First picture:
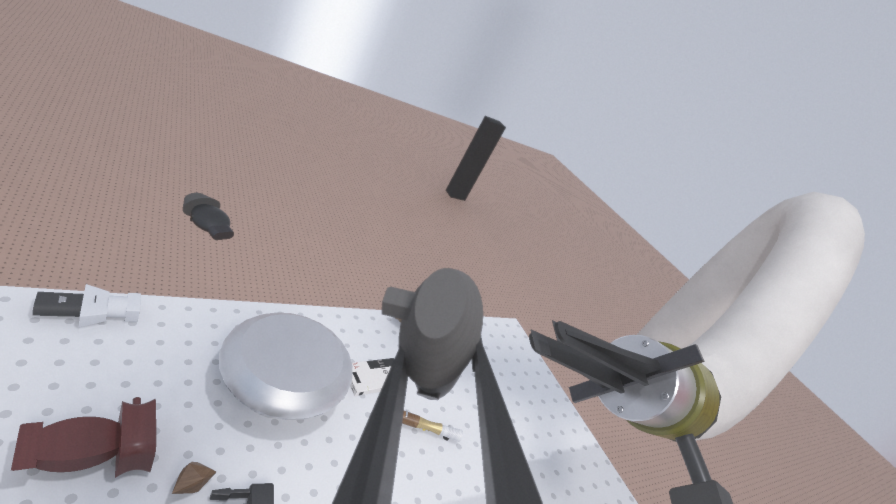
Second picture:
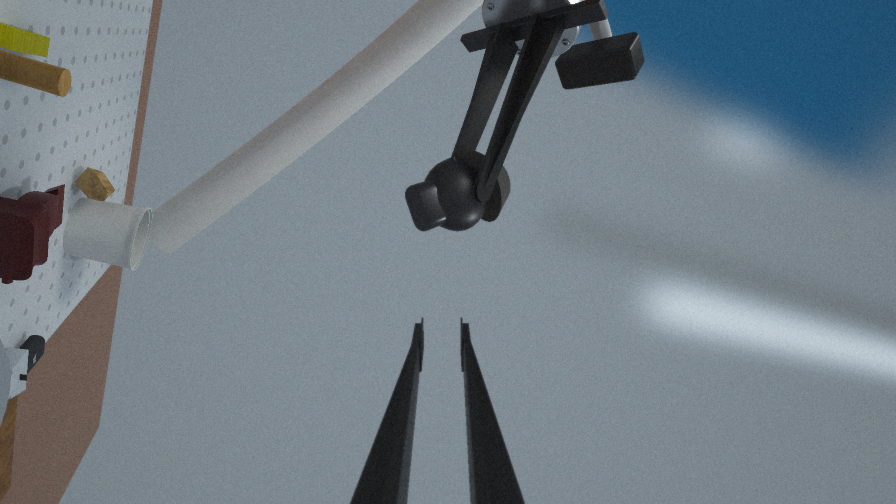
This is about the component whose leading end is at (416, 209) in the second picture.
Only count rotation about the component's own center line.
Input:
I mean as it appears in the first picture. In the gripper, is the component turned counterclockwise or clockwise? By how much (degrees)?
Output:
clockwise, 14 degrees

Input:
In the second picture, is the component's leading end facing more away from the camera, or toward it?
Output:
toward

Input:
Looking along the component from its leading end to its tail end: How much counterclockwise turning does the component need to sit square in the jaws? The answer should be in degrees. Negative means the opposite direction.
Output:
-14

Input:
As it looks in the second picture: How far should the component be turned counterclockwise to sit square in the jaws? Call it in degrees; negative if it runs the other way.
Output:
-14
